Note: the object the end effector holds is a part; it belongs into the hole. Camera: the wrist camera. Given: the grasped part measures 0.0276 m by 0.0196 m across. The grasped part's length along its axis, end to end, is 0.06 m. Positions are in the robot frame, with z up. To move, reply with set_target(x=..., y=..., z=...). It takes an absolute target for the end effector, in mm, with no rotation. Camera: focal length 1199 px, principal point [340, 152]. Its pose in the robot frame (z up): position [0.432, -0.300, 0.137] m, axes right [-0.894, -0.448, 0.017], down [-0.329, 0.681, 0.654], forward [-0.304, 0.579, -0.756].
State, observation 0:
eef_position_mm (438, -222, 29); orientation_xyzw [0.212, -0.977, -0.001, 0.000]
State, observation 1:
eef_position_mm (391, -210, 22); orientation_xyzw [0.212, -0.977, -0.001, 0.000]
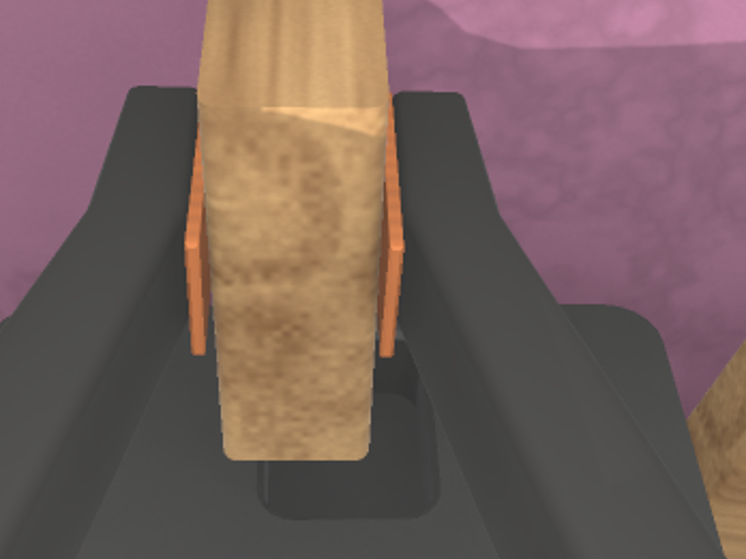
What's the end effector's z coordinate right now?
22 mm
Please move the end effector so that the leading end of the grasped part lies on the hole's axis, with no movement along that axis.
set_target(x=384, y=-213, z=23)
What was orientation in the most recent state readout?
[0.212, -0.977, -0.001, 0.000]
